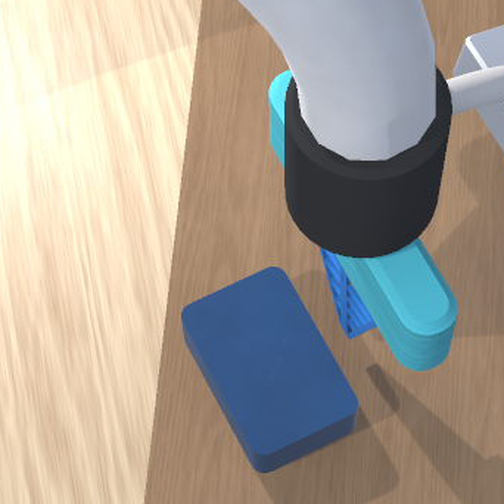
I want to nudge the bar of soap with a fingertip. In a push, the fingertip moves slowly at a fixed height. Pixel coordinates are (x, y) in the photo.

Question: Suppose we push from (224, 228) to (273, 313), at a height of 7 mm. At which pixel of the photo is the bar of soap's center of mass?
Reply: (268, 369)

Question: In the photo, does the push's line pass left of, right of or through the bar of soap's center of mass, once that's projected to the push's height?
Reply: Right of it

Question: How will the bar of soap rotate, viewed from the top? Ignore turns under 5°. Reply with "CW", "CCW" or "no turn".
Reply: CW
